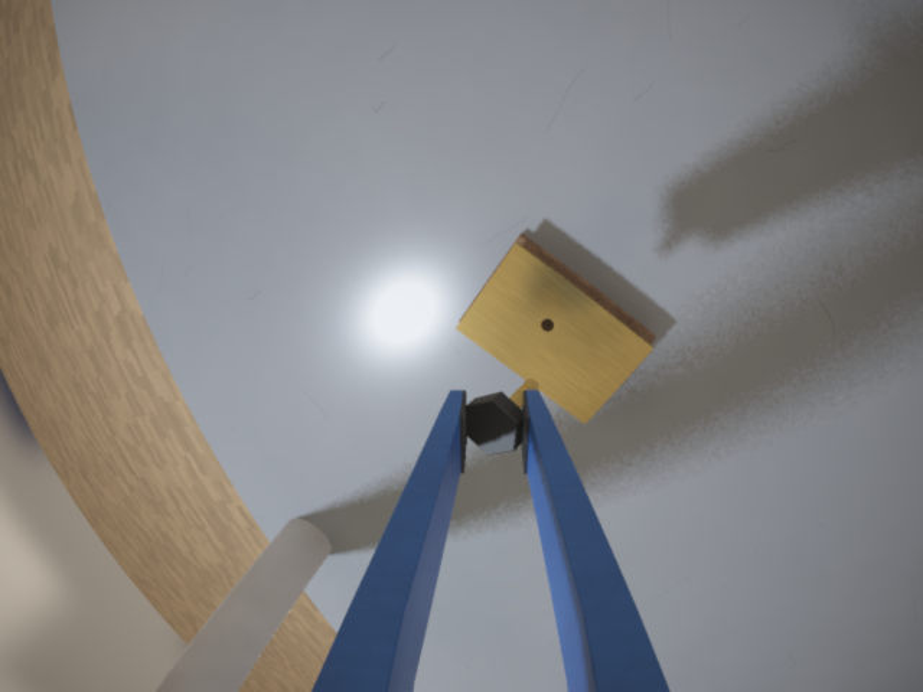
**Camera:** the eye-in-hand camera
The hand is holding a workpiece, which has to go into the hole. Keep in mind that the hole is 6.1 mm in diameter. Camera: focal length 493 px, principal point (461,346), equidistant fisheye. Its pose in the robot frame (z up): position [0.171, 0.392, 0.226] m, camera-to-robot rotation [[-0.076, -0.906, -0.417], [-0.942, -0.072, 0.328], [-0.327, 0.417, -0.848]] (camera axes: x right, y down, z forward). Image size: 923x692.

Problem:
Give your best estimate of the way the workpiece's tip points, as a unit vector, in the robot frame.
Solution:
[-0.10, -0.17, -0.98]
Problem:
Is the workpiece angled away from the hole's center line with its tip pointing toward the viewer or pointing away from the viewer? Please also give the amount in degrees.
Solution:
Toward, 4°
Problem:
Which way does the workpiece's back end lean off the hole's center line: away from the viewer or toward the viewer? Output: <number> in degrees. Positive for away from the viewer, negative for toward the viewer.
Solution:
4
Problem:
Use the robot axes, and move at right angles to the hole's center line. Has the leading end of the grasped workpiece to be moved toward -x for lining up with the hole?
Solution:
No
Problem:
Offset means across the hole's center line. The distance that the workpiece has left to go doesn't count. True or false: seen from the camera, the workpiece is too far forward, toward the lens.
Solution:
False
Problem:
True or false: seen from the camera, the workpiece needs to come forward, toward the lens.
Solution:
True
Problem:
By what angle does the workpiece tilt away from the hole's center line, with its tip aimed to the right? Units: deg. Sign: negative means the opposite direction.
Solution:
13
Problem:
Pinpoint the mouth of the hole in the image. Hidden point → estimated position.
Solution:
(547,325)
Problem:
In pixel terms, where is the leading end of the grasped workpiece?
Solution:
(531,386)
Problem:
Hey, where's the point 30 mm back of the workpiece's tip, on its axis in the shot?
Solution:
(495,422)
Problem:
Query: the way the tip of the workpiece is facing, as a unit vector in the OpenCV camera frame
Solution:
[0.49, -0.31, 0.82]
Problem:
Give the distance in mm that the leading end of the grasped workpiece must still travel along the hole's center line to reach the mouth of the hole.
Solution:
54.9 mm
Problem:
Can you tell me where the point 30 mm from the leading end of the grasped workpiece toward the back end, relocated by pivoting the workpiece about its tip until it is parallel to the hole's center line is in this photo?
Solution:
(517,426)
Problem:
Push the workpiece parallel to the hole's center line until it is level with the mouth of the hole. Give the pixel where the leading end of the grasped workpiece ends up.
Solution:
(547,337)
